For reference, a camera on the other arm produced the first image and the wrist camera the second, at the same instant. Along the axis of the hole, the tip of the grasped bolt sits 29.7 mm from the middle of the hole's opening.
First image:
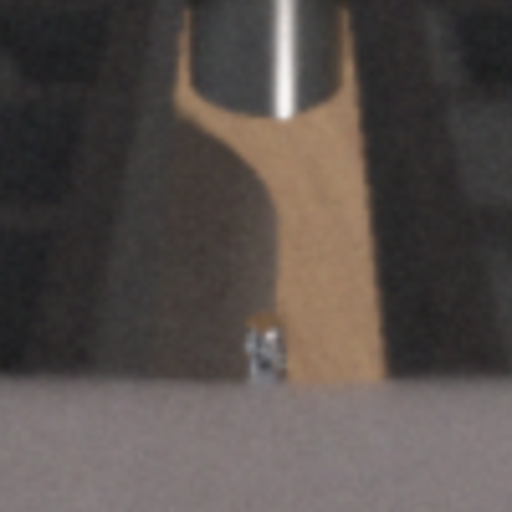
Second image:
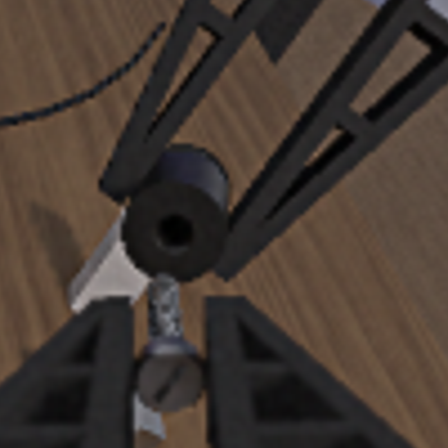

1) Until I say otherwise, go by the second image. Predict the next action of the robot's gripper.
Tilt the grasped bolt's back end 5° to the left, pivoting on its tip. Then slide it straight in.
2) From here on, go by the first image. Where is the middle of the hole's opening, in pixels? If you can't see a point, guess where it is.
(266, 75)
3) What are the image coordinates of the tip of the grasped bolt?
(264, 322)
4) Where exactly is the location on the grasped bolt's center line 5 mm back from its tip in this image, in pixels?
(268, 360)
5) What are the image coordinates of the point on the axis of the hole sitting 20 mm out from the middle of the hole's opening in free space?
(266, 245)
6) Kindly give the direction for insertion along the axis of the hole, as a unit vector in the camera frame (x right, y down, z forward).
[0.00, -0.89, -0.46]
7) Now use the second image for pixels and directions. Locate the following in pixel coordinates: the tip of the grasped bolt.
(162, 289)
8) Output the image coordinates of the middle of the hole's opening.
(174, 233)
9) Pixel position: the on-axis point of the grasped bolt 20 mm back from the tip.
(166, 343)
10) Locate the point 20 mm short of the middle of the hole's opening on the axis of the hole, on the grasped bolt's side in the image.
(166, 271)
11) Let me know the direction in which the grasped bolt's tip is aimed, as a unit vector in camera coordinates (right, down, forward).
[-0.02, -0.35, 0.93]
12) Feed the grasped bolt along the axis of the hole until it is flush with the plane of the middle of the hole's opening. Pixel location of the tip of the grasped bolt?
(174, 230)
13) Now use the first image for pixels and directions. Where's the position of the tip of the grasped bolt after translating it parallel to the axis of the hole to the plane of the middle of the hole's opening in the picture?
(264, 77)
